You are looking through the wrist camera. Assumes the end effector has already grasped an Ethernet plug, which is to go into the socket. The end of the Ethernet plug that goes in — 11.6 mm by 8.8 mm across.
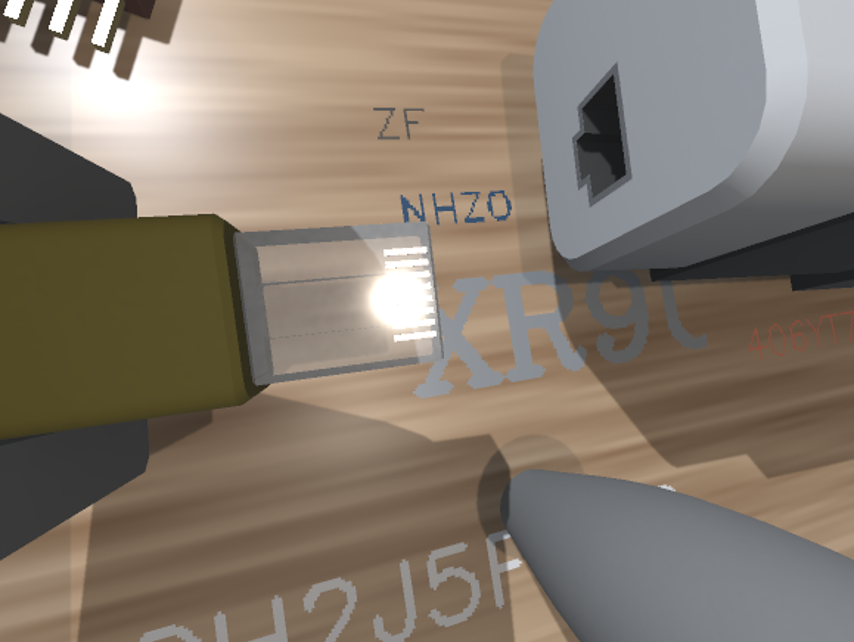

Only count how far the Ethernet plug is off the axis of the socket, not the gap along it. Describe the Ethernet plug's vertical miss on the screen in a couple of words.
Too far down
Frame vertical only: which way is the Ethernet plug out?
Toward the bottom
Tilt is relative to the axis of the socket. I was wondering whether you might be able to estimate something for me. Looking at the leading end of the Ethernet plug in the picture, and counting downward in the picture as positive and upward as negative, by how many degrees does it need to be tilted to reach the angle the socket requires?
+3°
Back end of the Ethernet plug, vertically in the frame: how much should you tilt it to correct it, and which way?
3°, up
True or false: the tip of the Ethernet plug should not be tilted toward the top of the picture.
True
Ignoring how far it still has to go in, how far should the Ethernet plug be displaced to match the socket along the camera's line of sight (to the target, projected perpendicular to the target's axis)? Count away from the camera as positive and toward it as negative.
+13.8 mm
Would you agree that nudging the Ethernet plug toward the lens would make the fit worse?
Yes
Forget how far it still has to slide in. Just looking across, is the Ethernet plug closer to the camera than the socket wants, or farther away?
closer
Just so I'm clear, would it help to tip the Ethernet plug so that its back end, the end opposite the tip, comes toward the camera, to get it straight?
Yes
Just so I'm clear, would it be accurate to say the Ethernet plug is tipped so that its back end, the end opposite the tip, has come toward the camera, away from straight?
No
